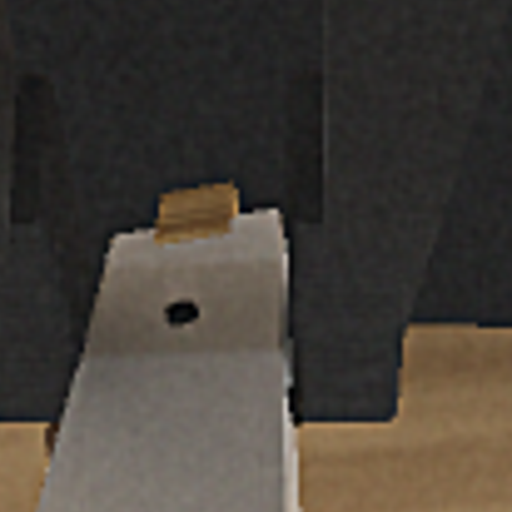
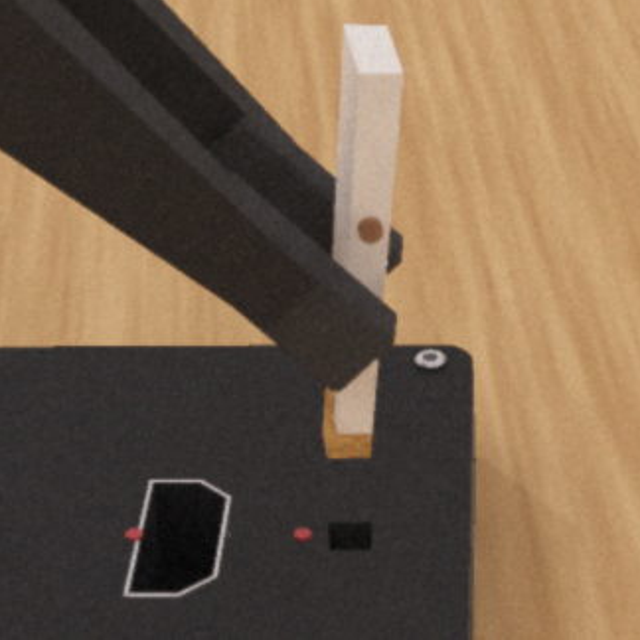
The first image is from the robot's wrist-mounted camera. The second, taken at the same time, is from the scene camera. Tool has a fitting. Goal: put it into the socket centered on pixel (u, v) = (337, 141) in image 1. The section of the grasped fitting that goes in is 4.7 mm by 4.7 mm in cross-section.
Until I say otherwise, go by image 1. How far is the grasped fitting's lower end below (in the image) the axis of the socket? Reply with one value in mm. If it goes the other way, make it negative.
+1
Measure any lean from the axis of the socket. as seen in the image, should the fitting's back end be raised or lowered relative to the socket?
it should be raised.
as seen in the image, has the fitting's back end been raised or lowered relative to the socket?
it's been lowered.
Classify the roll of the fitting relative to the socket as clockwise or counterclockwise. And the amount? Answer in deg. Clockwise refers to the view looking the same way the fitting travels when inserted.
counterclockwise, 10°
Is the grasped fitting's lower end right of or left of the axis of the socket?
left
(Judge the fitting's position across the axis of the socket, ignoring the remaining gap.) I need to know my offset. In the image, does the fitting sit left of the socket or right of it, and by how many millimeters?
Left of it, 8 mm
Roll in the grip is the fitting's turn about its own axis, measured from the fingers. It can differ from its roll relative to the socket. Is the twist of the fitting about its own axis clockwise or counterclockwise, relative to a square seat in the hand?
counterclockwise
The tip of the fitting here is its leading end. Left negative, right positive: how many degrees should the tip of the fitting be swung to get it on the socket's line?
3°
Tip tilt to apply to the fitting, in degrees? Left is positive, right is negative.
-3°
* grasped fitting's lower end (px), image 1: [204, 220]
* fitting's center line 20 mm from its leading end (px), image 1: [189, 350]
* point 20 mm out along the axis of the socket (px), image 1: [323, 219]
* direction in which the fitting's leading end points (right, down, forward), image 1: [0.00, -0.50, 0.86]
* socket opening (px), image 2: [349, 536]
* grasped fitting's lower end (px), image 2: [346, 446]
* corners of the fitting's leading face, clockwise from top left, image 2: [322, 435], [364, 435], [370, 458], [327, 458]
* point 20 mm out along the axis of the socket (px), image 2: [341, 390]
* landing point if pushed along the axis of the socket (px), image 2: [352, 578]
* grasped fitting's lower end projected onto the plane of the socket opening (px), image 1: [229, 151]
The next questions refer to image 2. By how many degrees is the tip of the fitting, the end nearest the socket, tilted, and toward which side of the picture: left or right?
6° to the left
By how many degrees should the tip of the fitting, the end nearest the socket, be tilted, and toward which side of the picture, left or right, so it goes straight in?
6° to the right
